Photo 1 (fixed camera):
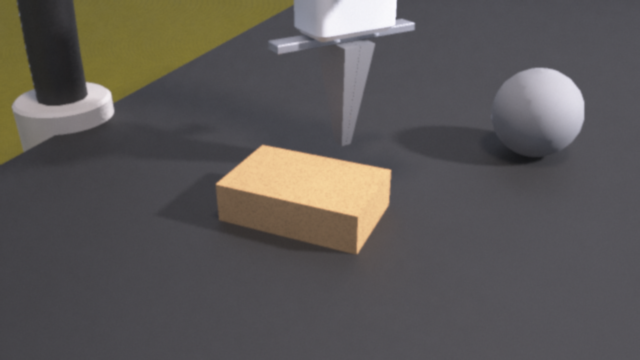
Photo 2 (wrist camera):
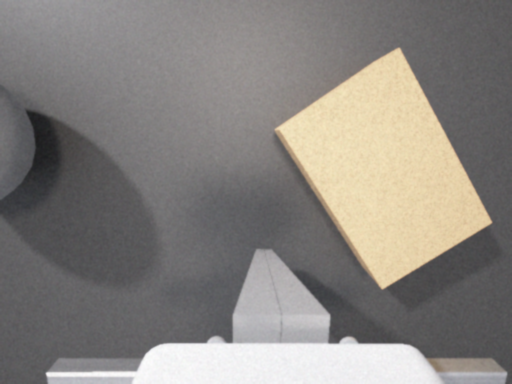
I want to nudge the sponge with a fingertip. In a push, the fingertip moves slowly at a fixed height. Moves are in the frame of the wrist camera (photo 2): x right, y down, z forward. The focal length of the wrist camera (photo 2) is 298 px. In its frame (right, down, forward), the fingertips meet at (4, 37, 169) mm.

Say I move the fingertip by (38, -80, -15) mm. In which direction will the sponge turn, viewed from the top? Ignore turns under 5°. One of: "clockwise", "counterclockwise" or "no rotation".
clockwise

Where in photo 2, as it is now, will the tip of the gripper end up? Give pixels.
(337, 108)
